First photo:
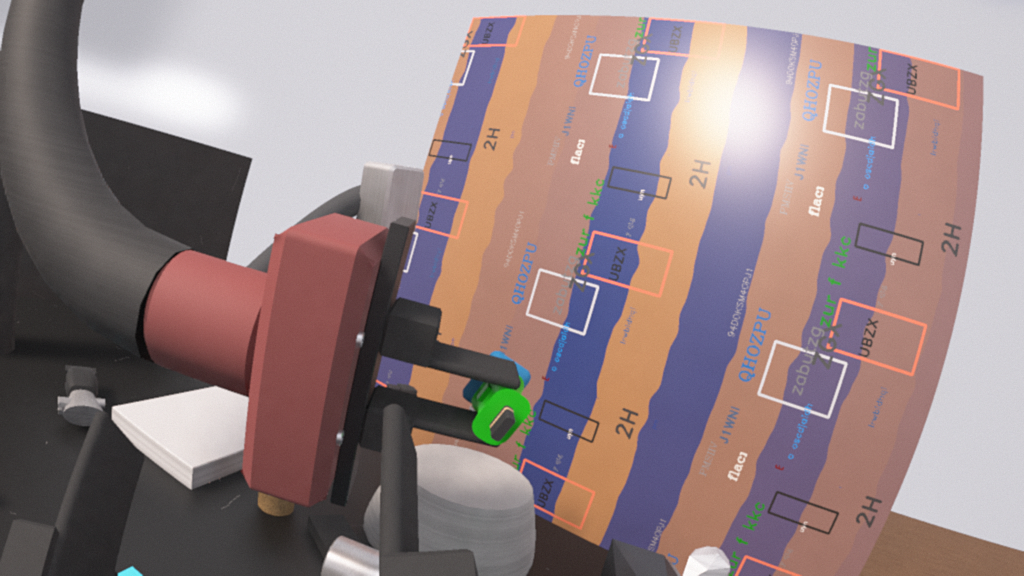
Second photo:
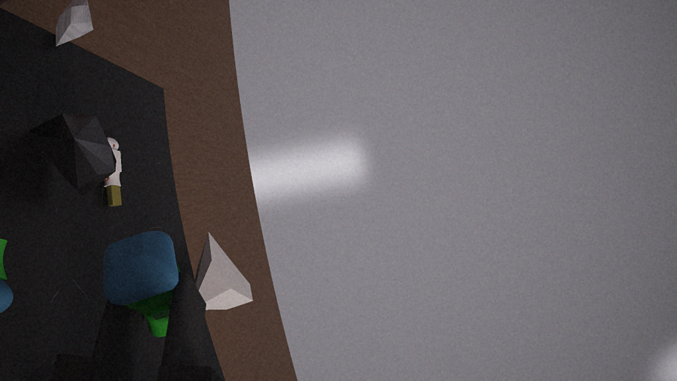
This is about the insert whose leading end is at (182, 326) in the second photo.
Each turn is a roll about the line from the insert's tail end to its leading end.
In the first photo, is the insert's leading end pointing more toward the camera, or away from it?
toward
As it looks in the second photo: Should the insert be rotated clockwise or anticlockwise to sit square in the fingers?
clockwise
